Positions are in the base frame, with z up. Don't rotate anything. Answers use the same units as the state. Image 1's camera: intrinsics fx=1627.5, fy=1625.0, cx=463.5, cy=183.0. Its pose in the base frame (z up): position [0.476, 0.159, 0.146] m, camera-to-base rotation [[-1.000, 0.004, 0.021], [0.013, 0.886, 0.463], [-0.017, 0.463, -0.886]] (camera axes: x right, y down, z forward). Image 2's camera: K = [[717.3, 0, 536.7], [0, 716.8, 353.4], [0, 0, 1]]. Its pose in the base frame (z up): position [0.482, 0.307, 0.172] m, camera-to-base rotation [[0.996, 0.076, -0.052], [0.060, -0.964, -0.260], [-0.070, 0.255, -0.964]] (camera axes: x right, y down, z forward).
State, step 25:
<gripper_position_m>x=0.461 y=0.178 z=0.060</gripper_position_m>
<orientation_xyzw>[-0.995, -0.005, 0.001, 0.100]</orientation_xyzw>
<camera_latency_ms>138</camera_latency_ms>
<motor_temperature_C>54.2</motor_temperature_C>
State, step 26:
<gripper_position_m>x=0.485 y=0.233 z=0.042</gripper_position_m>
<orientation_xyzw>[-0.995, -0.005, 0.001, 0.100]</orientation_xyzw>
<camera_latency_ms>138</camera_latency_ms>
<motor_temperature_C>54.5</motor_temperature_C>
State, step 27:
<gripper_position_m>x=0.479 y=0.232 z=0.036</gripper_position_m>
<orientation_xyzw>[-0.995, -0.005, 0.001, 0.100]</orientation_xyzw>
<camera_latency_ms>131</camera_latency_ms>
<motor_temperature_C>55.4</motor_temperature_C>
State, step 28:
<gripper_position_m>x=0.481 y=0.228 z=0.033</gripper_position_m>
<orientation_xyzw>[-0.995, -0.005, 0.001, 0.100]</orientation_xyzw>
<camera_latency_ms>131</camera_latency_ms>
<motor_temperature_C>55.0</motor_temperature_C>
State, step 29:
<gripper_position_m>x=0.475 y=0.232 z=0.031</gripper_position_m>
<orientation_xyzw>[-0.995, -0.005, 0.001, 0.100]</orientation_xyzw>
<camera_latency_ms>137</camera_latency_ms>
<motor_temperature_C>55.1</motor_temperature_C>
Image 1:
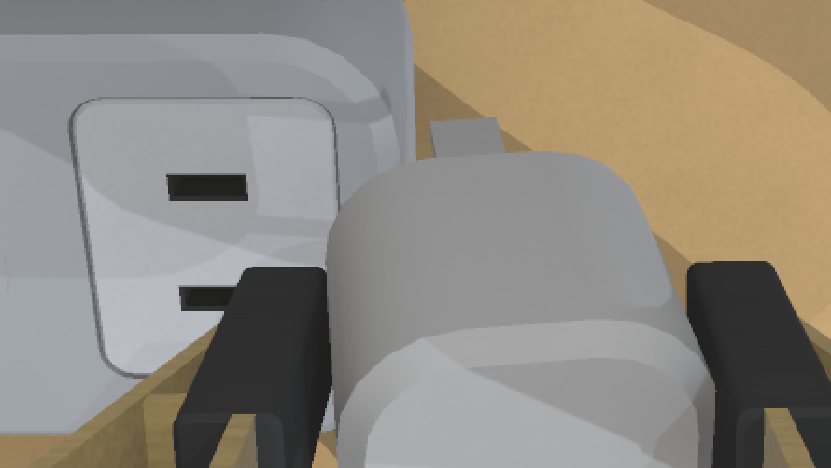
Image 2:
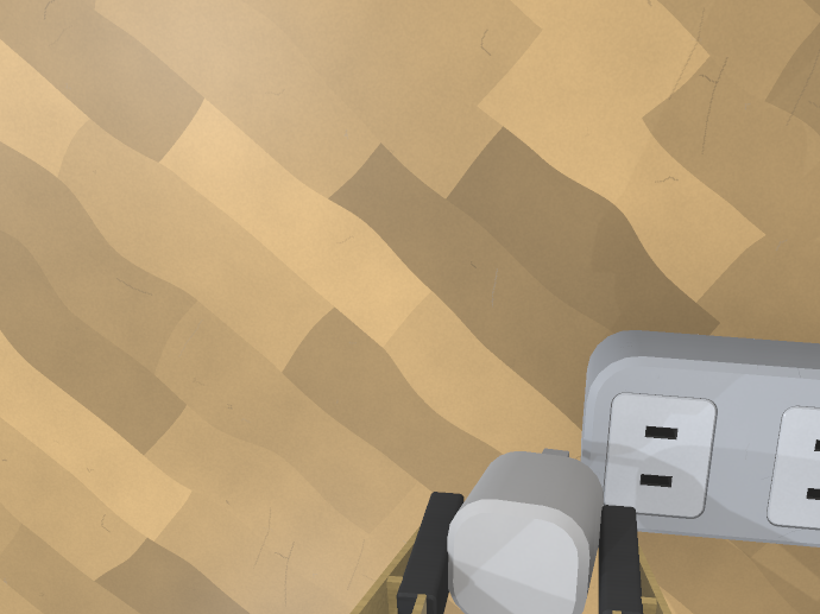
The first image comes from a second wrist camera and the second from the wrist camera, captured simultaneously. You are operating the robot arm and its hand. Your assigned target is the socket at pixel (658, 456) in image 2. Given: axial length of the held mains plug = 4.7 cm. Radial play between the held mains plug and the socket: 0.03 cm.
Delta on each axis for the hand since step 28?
x=-0.006 y=0.004 z=-0.002
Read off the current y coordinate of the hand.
0.232 m
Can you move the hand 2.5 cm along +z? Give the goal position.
x=0.475 y=0.232 z=0.056
